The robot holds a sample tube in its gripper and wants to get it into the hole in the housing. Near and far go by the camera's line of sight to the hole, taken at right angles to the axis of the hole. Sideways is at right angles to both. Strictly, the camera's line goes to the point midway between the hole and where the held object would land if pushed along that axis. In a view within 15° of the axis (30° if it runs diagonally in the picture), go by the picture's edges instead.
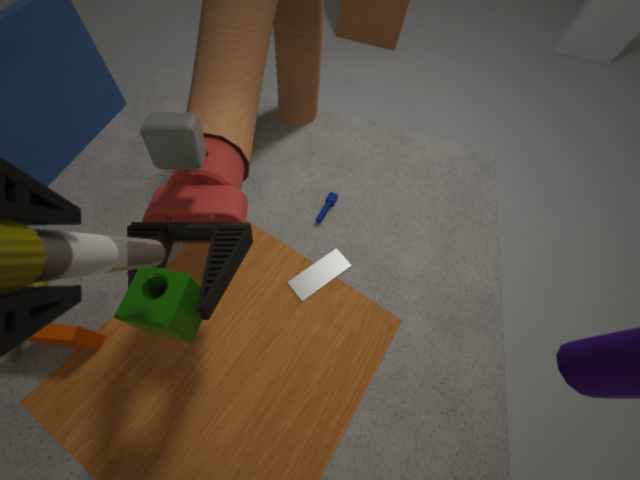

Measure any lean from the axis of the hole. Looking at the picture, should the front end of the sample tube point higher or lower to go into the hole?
lower
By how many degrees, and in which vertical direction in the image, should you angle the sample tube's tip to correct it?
17° down
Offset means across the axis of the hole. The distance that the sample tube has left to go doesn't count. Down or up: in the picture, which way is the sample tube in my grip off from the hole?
up
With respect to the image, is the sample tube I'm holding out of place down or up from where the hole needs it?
up
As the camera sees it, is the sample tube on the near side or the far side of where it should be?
the near side
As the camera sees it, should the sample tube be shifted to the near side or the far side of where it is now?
the far side
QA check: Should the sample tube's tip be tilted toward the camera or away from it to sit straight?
The tip should be tilted 24° toward the camera.
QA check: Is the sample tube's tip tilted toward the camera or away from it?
The tip is tilted 24° away from the camera.
